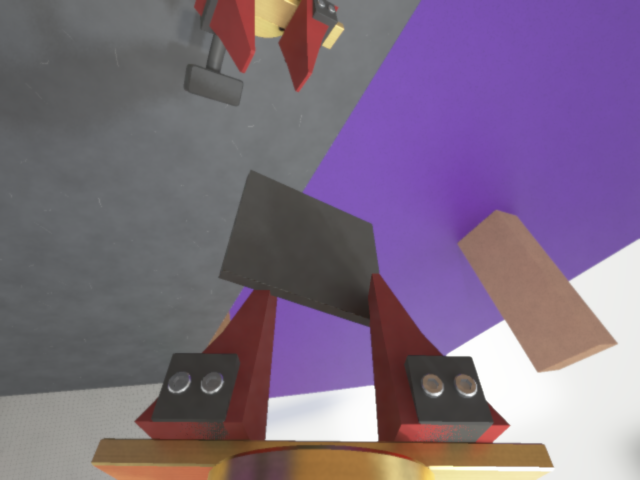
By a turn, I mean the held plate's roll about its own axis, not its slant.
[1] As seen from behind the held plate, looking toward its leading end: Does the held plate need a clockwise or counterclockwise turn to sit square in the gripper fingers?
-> Counterclockwise
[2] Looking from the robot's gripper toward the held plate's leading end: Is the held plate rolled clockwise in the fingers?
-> Yes
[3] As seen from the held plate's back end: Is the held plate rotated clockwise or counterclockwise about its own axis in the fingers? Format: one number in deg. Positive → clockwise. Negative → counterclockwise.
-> 29.0
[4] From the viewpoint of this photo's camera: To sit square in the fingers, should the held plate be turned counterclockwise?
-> Yes
